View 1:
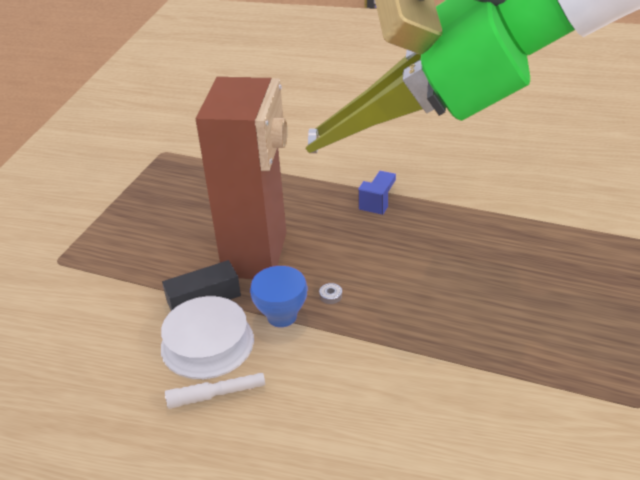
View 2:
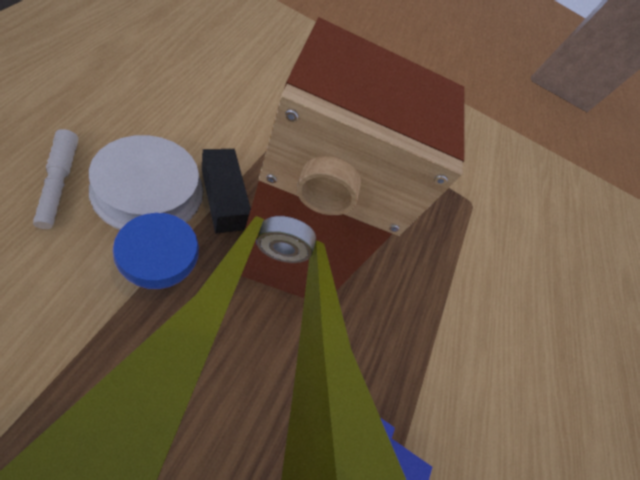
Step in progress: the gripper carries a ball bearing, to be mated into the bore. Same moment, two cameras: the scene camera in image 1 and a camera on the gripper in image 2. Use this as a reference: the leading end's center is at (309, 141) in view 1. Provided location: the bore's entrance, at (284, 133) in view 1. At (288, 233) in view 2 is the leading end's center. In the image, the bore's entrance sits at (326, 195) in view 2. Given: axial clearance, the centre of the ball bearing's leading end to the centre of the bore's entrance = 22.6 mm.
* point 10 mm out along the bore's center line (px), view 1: (296, 133)
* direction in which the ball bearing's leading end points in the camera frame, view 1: [-1.00, -0.02, 0.10]
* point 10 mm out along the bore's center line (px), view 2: (320, 215)
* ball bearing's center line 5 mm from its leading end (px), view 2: (285, 244)
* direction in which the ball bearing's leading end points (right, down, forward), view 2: [0.18, -0.82, 0.55]
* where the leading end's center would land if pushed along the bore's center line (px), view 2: (303, 188)
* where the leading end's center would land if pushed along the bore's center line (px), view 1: (283, 140)
